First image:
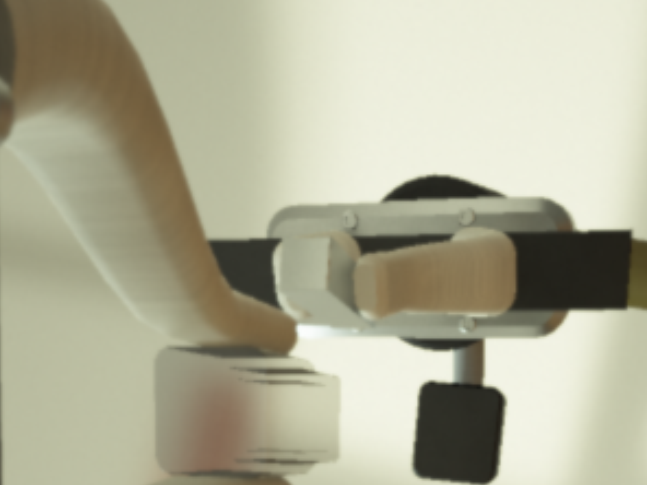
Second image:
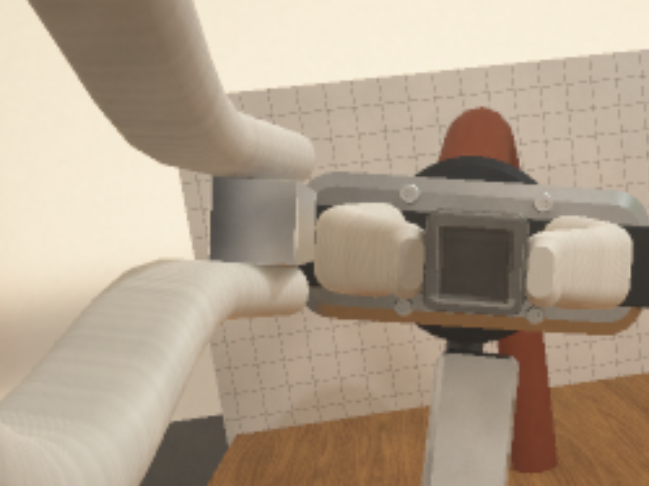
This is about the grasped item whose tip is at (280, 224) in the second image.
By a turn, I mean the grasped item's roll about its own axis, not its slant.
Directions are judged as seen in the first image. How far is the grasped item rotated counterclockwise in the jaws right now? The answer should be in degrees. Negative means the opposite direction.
0
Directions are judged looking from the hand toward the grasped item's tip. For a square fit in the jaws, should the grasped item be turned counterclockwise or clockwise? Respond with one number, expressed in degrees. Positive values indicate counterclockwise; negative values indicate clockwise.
0
